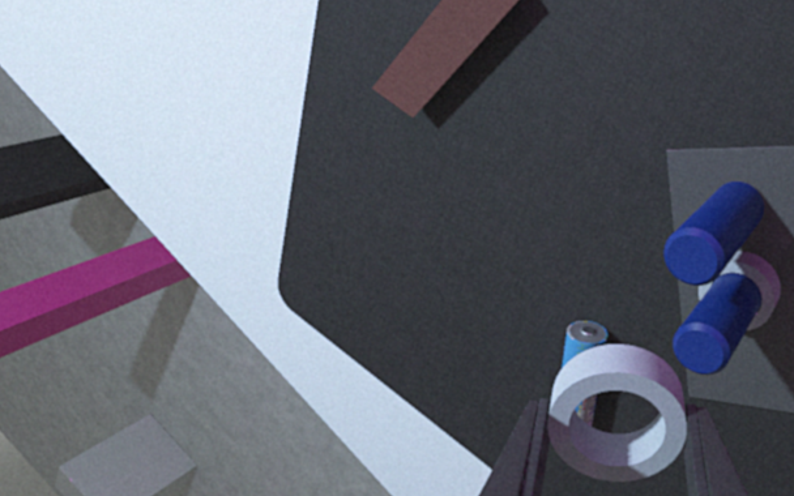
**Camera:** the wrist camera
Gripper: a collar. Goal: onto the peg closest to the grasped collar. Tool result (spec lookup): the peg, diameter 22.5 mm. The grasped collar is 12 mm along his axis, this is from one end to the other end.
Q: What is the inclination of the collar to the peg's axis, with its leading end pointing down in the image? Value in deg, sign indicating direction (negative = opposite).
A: 0
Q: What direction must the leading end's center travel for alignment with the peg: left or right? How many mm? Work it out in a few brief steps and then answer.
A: Leading end at [617, 398], peg at [691, 259]
Gap along the axis ≈ 79.9 mm
Pushed straight on, it lands at [712, 275]
Its miss has a component of 22.4 px right
Scale that way ≈ 2.78 px/mm
Offset = 22.4 / 2.78 = 8.1 mm
=> left, 8.1 mm
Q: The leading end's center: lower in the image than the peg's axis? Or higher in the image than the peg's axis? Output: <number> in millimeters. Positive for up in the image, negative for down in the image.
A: -4.5
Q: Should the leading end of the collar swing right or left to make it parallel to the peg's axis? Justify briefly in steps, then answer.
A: Leading end at [617, 398]
10 mm back along its center line: [616, 423]
If it were straight, that would be at [600, 420]
The difference has a component of 15.7 px right
At about 3.89 px/mm, that's 15.7 / 3.89 = 4.0 mm
Its rear end leans asin(4.0 / 10) = 24° that way, so its leading end points left
=> right
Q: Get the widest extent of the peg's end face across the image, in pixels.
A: 52 px
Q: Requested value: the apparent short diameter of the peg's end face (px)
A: 45 px
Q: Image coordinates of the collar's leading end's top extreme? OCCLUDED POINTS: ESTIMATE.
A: [619, 343]
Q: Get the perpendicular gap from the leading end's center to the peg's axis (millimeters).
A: 9.2 mm
